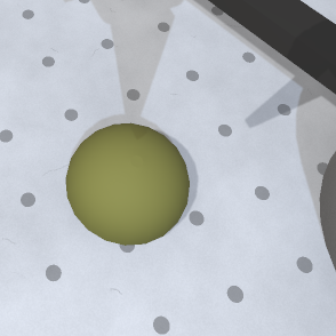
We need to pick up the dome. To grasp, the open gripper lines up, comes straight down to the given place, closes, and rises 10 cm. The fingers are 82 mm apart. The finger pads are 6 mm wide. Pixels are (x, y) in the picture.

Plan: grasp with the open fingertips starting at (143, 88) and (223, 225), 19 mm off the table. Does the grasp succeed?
No
